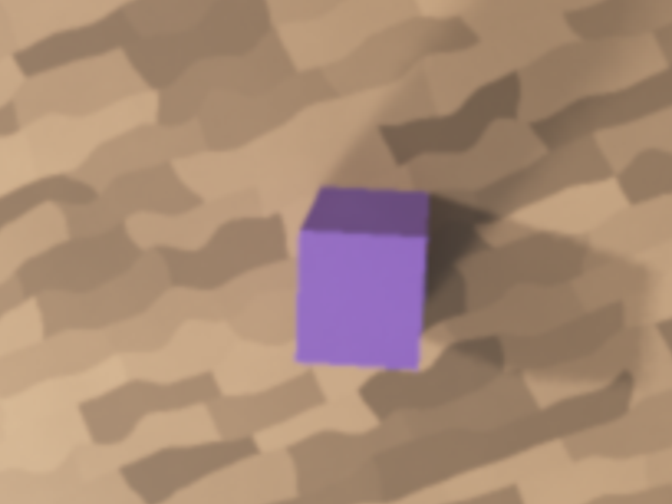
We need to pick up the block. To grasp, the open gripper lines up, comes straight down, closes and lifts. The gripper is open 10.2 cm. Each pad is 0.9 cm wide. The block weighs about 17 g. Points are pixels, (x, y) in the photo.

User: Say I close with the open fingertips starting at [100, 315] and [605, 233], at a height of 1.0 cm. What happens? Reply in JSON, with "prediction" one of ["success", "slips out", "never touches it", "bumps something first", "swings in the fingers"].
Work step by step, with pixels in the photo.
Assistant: Way in: clear.
The fingers overlap it by 2.4 cm from their tips.
Width at the pads: 2.4 cm
Once gripped, the pads press on it about 10° from head-on.
Weight: about 17 g
Center of mass: [366, 272], 0.2 cm horizontally from the middle of where it's gripped
The pads can hold that.
Answer: {"prediction": "success"}
